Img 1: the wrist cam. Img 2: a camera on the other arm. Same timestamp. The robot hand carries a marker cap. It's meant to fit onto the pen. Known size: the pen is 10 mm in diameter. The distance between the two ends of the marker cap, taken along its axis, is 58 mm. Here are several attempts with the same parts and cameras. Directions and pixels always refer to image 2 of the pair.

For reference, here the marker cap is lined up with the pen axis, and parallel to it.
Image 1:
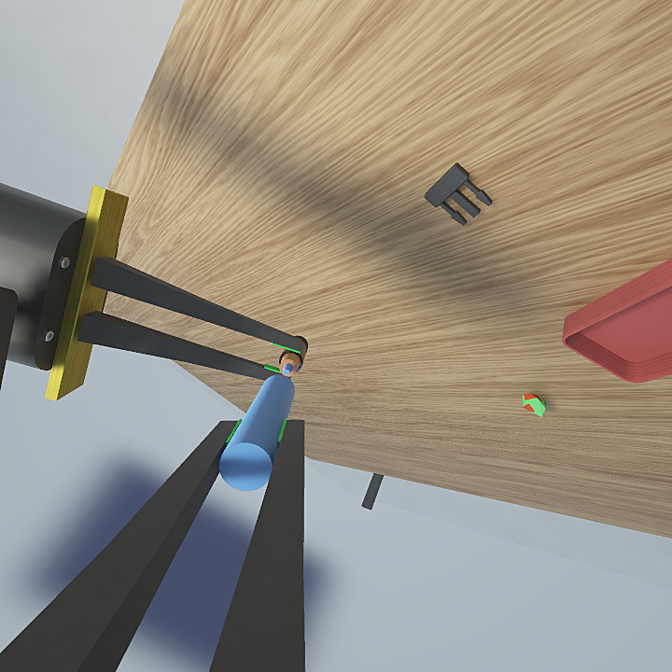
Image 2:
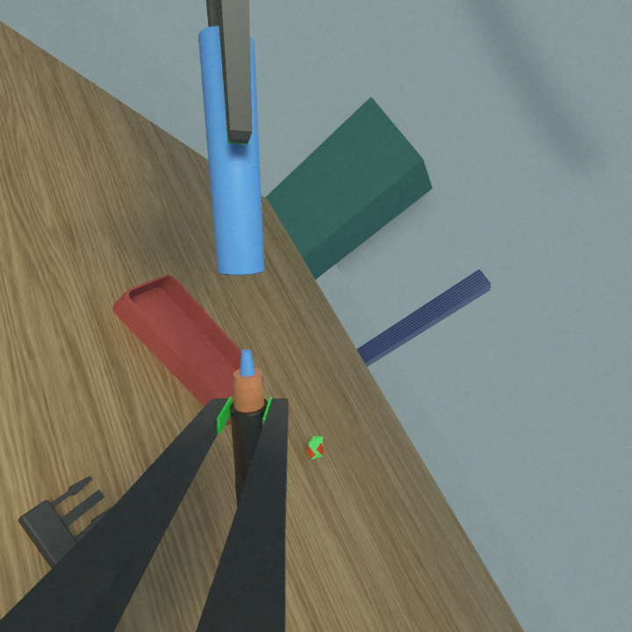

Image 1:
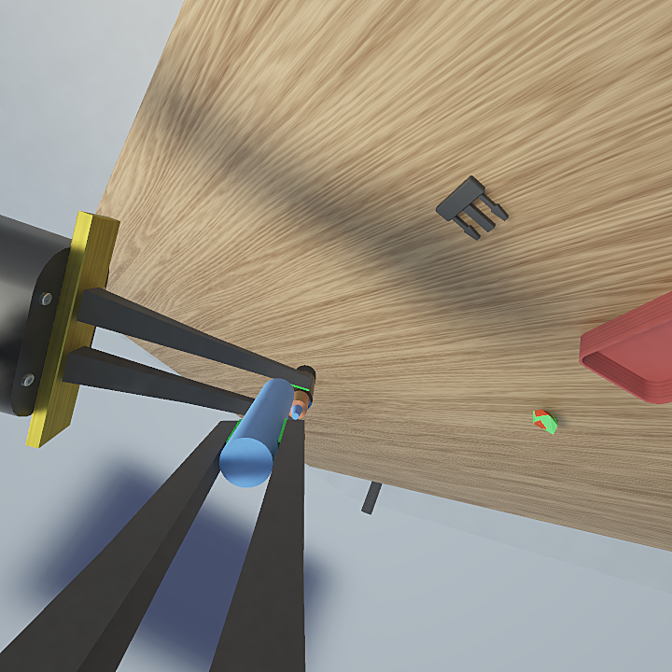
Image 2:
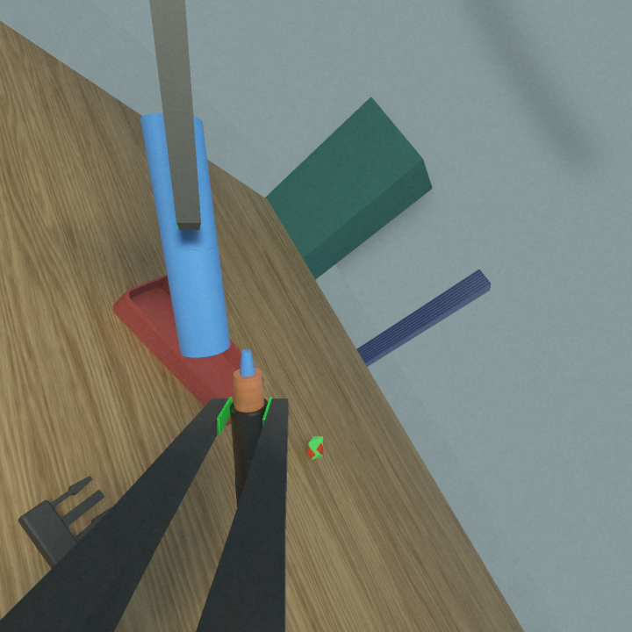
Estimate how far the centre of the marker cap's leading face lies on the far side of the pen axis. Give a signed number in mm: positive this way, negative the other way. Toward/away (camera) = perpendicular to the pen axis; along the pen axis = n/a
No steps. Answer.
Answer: -7
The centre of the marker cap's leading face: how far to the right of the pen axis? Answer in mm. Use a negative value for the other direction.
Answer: -12
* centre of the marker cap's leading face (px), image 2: (206, 348)
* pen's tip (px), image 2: (246, 351)
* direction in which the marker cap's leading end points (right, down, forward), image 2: [0.04, 0.96, 0.29]

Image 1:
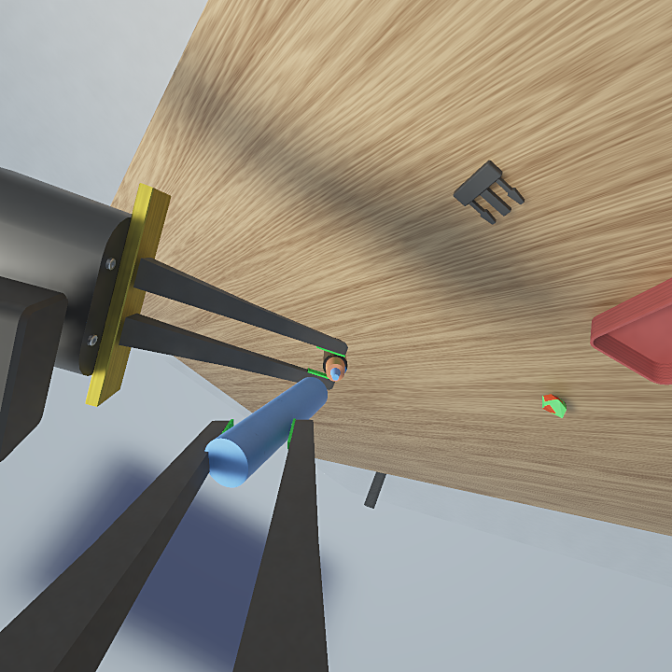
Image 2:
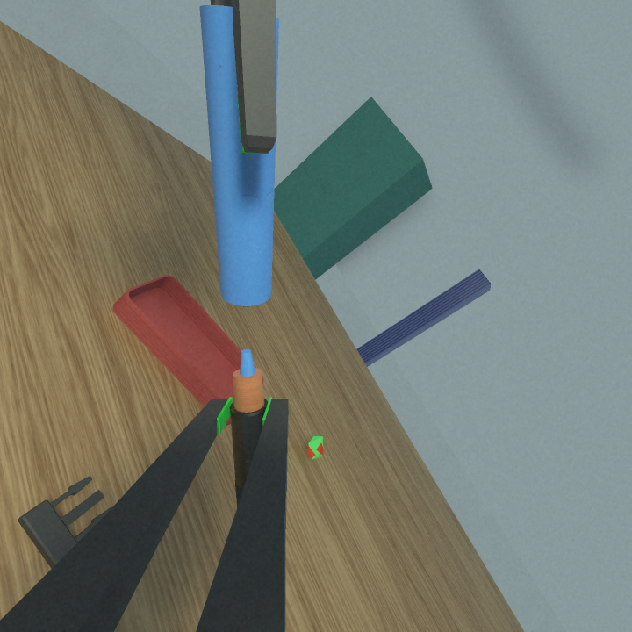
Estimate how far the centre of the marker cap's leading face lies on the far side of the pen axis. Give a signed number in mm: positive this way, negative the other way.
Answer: -10
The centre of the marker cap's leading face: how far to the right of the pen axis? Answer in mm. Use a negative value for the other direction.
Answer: 1
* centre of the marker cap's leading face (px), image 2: (246, 293)
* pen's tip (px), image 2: (246, 351)
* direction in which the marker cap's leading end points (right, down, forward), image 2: [-0.10, 0.81, 0.57]

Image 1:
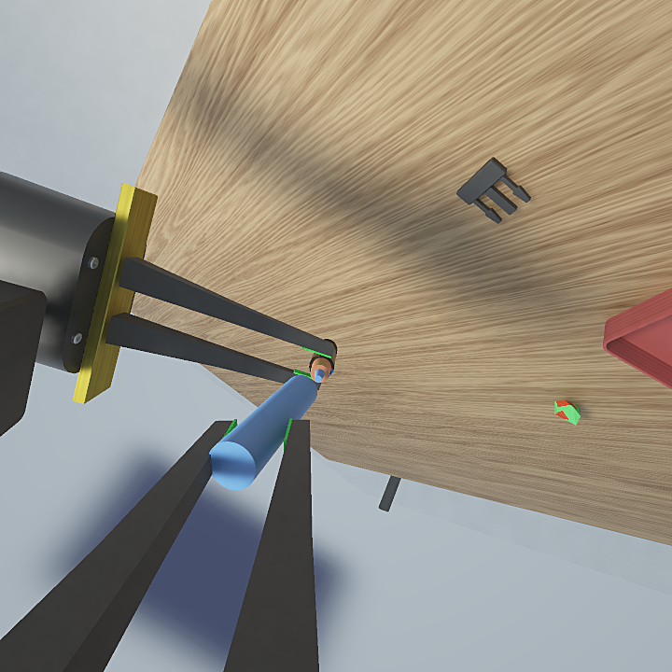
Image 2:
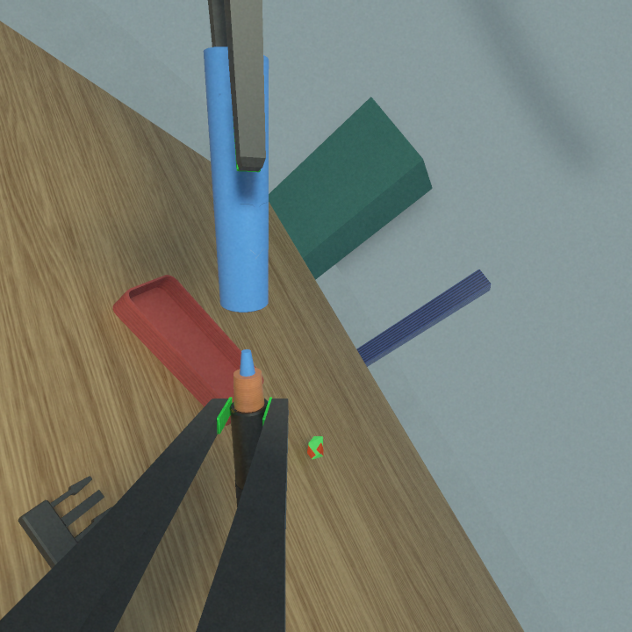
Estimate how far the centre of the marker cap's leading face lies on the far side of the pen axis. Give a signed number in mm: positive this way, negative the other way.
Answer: -5
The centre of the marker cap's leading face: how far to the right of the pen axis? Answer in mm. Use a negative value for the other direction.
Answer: 0
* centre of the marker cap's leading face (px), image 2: (244, 302)
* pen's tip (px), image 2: (246, 351)
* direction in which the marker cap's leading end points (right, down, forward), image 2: [-0.06, 0.90, 0.44]

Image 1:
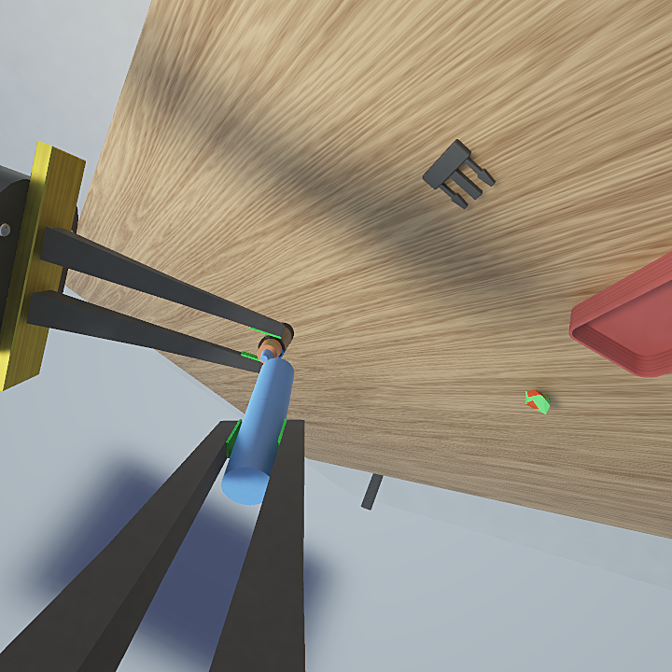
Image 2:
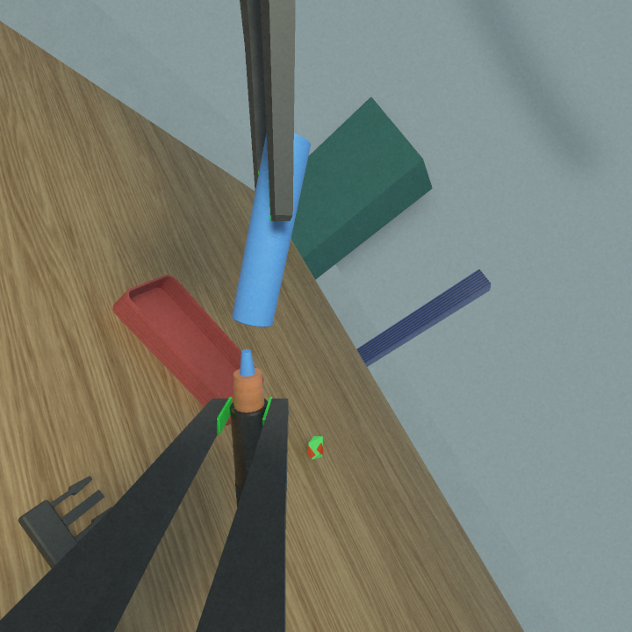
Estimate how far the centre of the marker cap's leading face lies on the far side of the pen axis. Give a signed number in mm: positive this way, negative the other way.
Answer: 7
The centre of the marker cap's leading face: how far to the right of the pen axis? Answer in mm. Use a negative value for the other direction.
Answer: 3
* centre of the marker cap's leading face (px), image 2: (252, 320)
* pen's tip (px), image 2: (246, 351)
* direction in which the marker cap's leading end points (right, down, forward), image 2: [-0.23, 0.96, 0.19]
